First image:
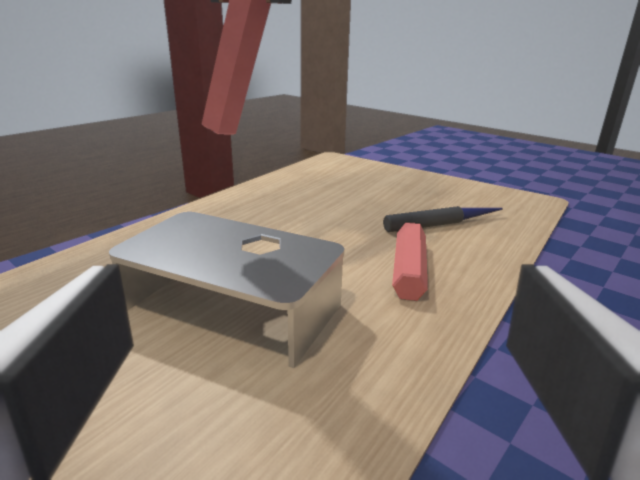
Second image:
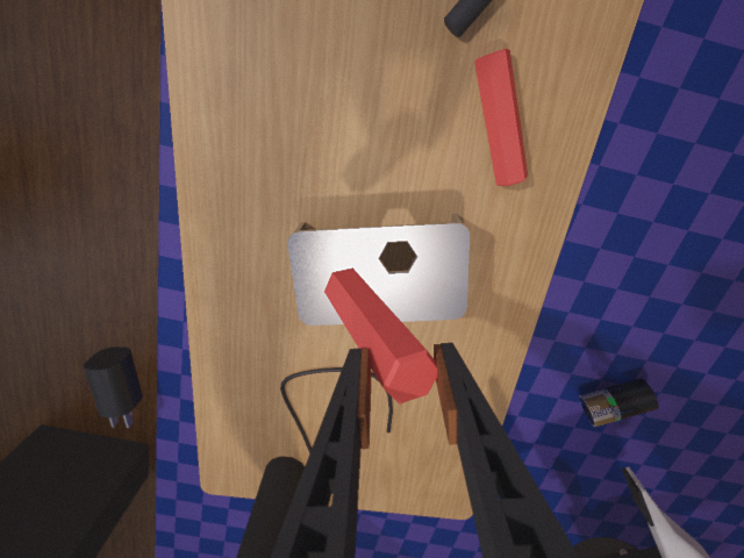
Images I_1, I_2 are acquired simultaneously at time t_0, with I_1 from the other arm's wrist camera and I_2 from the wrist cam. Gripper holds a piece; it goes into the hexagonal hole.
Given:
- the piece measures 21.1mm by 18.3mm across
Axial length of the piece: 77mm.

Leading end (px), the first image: (219, 126)
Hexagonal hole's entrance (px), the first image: (260, 243)
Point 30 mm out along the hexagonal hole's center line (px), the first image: (258, 193)
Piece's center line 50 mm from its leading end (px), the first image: (242, 34)
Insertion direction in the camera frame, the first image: [-0.02, 0.90, 0.44]
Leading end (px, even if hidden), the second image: (344, 285)
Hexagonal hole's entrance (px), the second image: (398, 257)
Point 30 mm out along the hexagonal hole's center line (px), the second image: (400, 275)
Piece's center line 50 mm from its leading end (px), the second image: (382, 336)
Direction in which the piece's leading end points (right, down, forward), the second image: [-0.35, -0.37, 0.86]
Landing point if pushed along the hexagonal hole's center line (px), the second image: (352, 246)
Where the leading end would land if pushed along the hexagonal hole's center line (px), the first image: (227, 228)

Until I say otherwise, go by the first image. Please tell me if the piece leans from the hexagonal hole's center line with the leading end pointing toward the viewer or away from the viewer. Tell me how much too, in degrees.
Away, 14 degrees

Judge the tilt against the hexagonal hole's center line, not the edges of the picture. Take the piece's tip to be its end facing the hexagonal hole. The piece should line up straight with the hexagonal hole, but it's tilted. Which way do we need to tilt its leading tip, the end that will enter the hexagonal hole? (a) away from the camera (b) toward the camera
b

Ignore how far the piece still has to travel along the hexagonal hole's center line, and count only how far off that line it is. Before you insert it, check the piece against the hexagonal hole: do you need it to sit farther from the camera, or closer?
Closer

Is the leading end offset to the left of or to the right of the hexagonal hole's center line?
Left

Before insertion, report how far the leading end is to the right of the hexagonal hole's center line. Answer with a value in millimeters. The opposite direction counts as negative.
-19

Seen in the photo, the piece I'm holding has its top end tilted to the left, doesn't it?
No
